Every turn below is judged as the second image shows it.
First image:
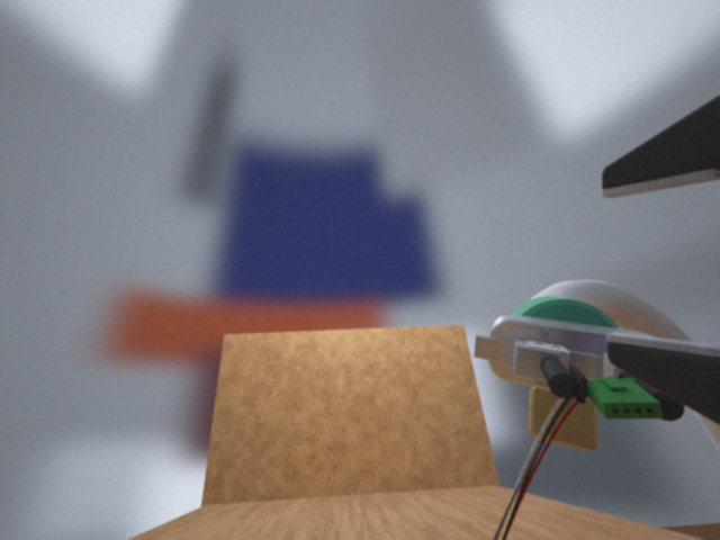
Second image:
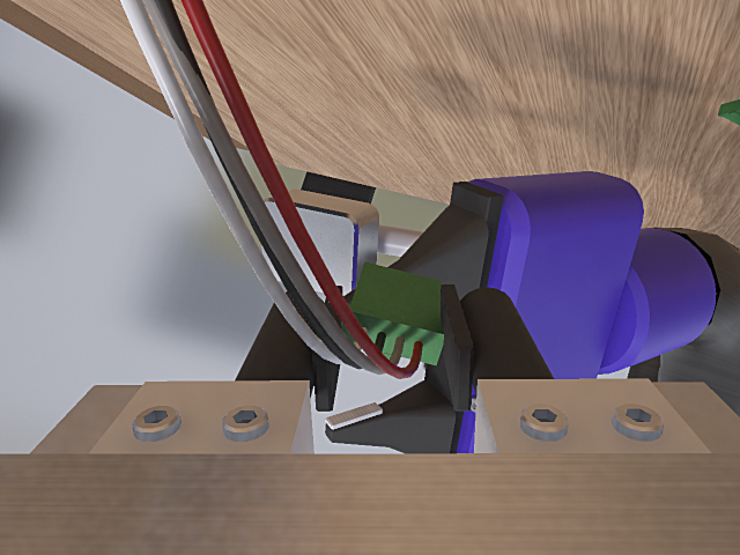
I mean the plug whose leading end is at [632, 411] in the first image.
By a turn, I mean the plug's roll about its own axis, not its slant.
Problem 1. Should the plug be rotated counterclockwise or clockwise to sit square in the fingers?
Counterclockwise
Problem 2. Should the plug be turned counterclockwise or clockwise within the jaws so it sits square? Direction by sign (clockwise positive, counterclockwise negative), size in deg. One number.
-13.9
